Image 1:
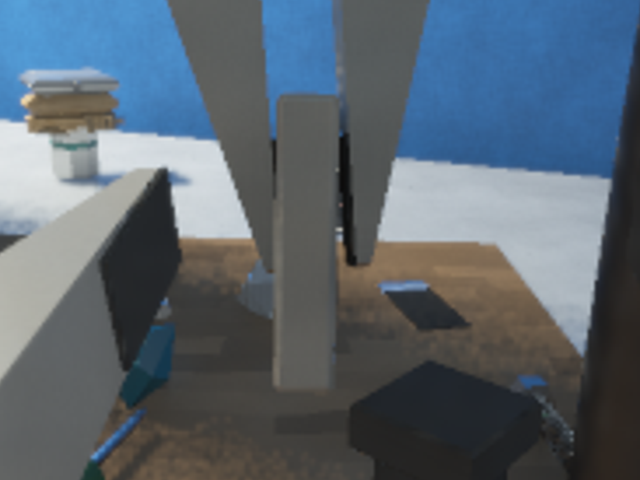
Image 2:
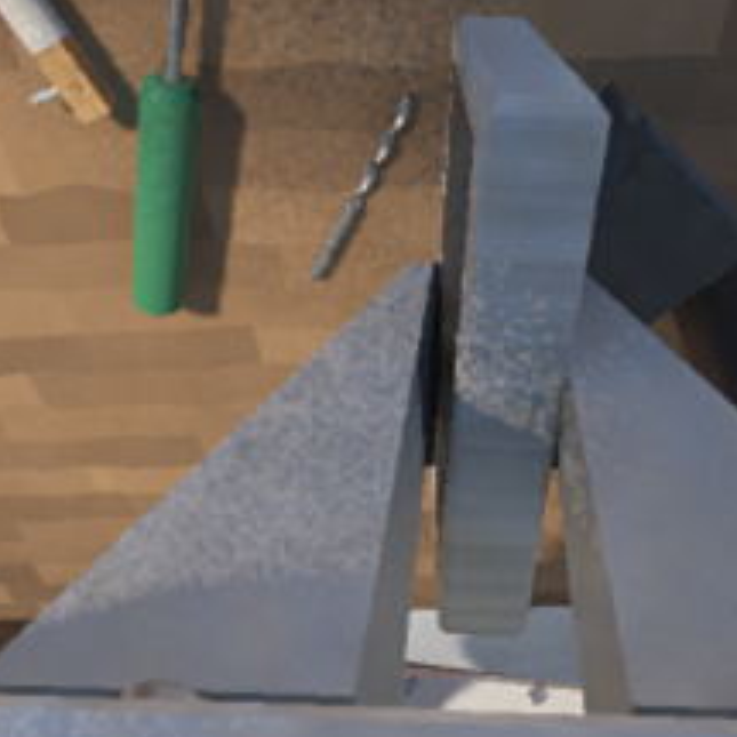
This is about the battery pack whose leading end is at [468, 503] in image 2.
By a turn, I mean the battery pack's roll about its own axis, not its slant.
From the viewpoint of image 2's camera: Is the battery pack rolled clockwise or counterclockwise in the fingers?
counterclockwise
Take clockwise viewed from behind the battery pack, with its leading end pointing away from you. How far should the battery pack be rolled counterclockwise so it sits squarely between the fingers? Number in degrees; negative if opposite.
-4.8
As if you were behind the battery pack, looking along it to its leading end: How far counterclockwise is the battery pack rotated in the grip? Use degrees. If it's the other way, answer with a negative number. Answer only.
4.8
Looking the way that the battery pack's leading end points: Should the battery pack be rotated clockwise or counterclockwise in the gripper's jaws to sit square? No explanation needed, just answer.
clockwise
